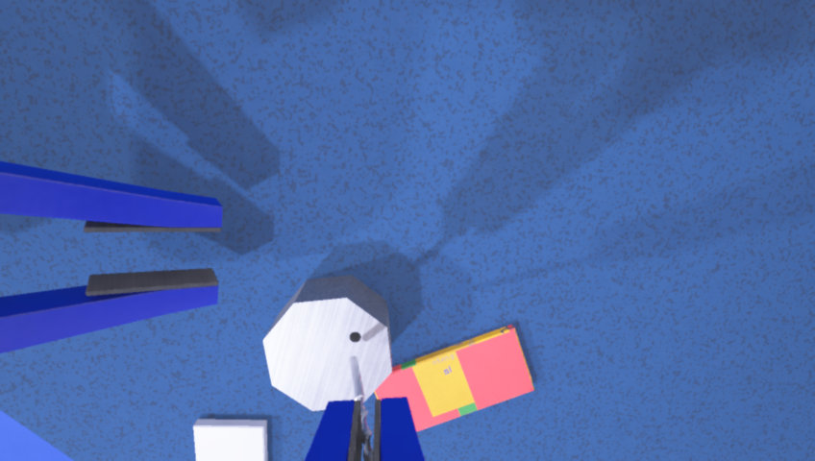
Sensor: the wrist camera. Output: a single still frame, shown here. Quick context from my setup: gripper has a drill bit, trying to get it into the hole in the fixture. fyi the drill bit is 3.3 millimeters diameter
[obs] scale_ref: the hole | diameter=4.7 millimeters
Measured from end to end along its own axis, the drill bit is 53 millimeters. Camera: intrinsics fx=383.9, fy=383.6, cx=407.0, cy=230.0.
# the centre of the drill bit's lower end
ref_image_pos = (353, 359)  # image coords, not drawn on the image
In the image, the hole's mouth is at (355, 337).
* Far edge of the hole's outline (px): (354, 342)
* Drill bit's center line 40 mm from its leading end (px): (366, 439)
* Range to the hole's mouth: 15.6 cm
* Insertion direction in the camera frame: [-0.06, -0.24, 0.97]
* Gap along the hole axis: 7 mm
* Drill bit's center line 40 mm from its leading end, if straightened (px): (341, 442)
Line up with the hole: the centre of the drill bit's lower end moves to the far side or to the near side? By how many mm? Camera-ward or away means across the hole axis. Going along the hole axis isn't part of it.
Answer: Near side, 5 mm
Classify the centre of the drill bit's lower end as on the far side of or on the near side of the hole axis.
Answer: Far side
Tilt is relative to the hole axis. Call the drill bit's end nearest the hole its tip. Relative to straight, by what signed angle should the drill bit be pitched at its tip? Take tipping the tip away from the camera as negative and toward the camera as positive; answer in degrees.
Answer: +2°
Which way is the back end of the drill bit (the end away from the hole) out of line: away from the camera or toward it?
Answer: Toward it
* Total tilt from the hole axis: 10 degrees
